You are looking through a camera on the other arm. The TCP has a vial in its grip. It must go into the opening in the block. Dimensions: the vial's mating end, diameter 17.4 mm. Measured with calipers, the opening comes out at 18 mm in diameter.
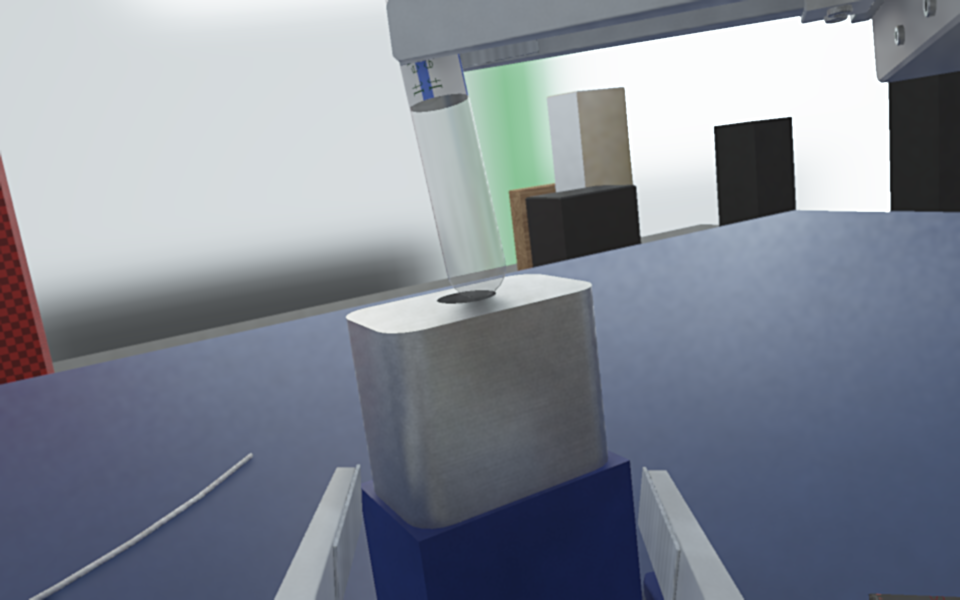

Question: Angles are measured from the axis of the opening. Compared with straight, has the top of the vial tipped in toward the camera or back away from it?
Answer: It has tipped 9 degrees back away from the camera.

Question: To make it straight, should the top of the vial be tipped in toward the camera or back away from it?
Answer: It should be tipped 9 degrees in toward the camera.

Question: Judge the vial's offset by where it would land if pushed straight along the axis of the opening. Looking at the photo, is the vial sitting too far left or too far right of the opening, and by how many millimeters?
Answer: Too far right, 4.7 mm

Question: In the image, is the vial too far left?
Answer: No

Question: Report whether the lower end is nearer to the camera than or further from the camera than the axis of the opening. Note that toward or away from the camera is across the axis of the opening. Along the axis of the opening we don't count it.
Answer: nearer

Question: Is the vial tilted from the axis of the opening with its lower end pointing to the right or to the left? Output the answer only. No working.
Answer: right

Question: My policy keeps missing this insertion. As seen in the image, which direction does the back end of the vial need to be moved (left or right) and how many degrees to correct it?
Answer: Right, 5 degrees

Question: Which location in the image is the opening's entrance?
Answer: (466, 296)

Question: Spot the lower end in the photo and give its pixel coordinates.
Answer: (482, 296)

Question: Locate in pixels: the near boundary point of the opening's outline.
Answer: (466, 302)

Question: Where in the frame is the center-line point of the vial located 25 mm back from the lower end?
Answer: (463, 212)

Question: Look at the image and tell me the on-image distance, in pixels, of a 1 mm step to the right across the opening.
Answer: 3.4

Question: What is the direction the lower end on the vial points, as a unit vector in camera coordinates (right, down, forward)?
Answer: [0.22, 0.97, 0.04]

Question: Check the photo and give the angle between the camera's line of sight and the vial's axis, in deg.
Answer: 88

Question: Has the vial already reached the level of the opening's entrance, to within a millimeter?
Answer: yes

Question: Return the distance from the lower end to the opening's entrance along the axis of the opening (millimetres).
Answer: 0.4

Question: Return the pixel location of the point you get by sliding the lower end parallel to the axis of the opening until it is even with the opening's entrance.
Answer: (482, 298)

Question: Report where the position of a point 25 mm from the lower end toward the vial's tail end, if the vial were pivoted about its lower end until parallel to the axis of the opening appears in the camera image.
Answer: (471, 211)
